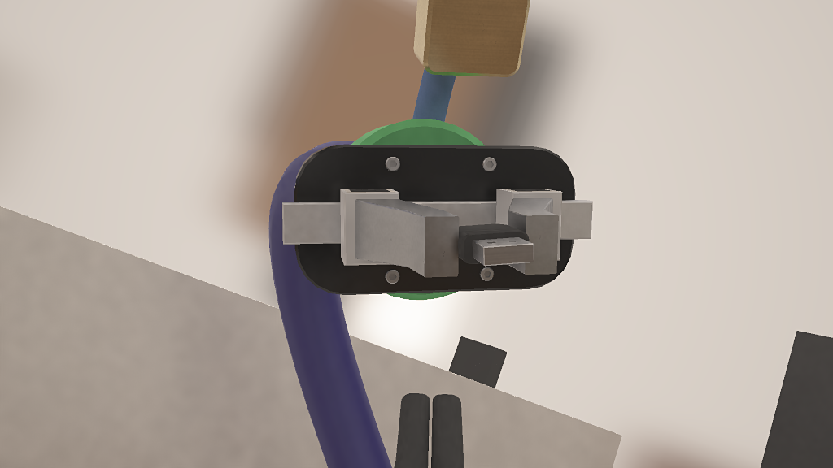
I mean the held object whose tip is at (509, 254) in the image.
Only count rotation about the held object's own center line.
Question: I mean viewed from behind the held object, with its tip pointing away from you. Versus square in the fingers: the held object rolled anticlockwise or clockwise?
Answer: clockwise

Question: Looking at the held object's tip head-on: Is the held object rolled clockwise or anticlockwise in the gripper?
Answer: anticlockwise
